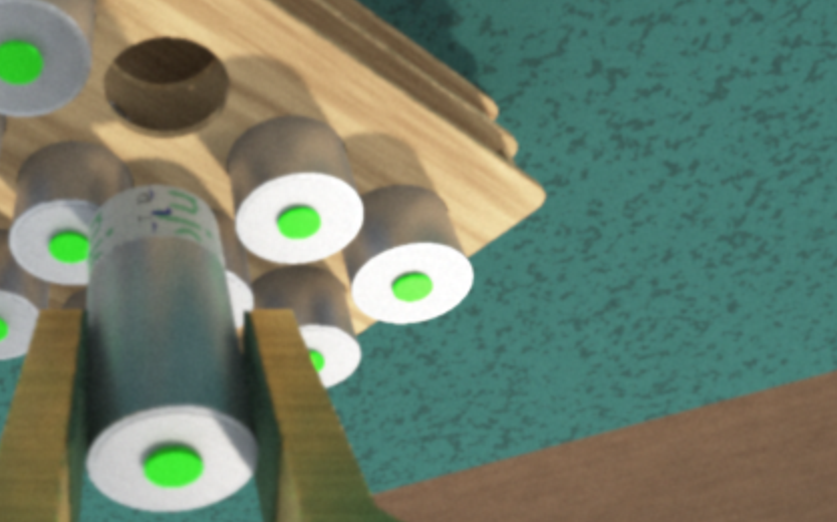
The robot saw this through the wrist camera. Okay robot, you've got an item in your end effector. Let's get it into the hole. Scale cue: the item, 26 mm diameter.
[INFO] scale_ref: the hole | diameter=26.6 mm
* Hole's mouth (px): (166, 89)
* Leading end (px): (152, 234)
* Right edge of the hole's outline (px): (229, 87)
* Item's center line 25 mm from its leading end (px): (161, 332)
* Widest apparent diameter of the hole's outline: 127 px
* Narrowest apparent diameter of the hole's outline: 101 px
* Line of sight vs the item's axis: 42 degrees
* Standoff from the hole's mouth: 23.1 mm
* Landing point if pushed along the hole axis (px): (151, 157)
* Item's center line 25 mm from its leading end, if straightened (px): (155, 339)
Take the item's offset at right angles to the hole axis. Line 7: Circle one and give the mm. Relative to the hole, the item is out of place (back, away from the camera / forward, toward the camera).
Back, away from the camera, 18.7 mm
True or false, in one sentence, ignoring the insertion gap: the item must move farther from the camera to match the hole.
False, it must not move farther from the camera.
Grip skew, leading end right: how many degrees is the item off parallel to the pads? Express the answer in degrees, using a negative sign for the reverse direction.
-3
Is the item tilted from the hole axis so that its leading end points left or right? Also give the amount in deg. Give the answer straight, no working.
3 degrees left
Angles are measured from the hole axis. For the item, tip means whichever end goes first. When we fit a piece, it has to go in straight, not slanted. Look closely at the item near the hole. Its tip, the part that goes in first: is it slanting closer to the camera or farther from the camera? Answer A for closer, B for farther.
B
